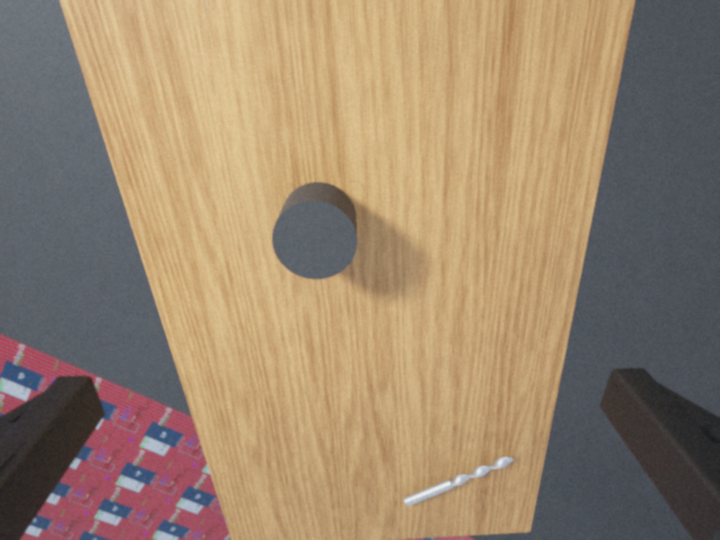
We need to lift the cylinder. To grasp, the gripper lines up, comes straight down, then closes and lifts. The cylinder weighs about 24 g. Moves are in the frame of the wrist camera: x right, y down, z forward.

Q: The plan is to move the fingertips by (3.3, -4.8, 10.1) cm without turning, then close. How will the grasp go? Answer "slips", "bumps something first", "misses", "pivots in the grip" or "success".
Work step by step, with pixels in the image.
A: Open fingertips: (311, 220) and (548, 218)
Their height above the table: 0.9 cm
Way in: a finger hits the cylinder at (305, 224).
Answer: bumps something first

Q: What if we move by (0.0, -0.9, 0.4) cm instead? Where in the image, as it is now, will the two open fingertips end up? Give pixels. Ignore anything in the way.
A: (111, 346) and (593, 340)

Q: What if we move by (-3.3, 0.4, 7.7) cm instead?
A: (134, 346) and (407, 343)

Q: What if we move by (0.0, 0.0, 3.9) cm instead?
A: (178, 357) and (531, 352)

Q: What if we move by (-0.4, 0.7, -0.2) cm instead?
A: (76, 430) and (591, 422)

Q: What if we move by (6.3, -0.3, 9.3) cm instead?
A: (380, 323) and (626, 320)

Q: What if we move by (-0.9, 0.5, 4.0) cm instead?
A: (151, 373) and (500, 368)

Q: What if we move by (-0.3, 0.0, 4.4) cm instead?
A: (177, 353) and (516, 349)

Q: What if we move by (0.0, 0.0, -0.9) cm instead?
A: (72, 408) and (629, 400)
